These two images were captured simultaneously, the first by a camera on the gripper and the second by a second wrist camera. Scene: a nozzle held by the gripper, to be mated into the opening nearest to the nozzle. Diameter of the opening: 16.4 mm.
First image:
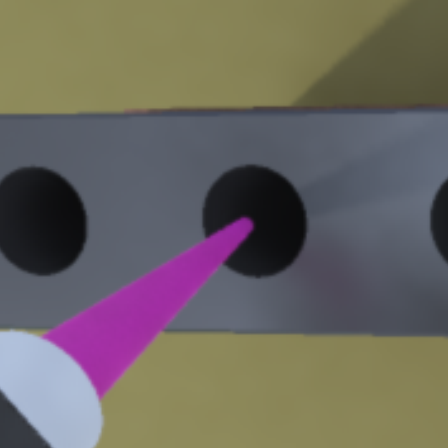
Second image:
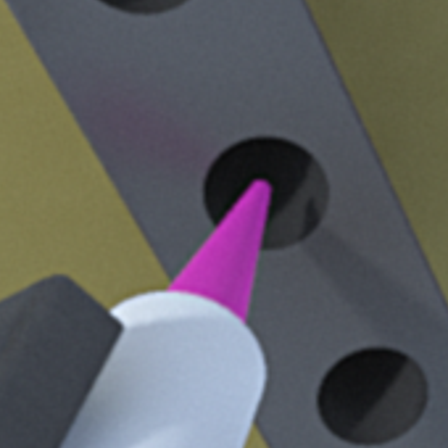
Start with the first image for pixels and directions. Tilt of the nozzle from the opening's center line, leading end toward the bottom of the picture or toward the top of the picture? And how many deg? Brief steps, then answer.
Leading end at (246, 224)
50 mm back along its center line: (55, 380)
If it were straight, that would be at (58, 256)
The difference has a component of 123.6 px toward the bottom of the picture
At about 8.95 px/mm, that's 123.6 / 8.95 = 13.8 mm
Its rear end leans asin(13.8 / 50) = 16° that way, so its leading end points toward the top of the picture
Final answer: 16 degrees up
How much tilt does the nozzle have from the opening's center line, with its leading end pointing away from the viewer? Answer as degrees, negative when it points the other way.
-7
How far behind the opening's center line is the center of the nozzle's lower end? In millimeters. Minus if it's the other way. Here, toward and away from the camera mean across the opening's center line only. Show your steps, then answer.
The first image: leading end at (246, 224), opening at (254, 221)
The second image: leading end at (261, 189), opening at (267, 194)
Let g be the gap along the axis, d the offset away from the first image's camera, and s the offset downward in the first image
s ≈ 0.2 mm
In the first image it looks 1.3 mm out along the axis: 0.41 g + 0.91 d = 1.3
In the second image it looks -0.9 mm out along the axis: 0.32 g - 0.94 d + 0.13 s = -0.9
Solving: g = 0.6 mm, d = 1.2 mm
Final answer: +1.2
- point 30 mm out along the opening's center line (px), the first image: (156, 238)
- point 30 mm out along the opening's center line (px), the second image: (307, 267)
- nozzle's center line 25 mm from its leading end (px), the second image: (228, 259)
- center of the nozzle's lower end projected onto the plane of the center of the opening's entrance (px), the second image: (260, 188)
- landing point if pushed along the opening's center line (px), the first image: (247, 224)
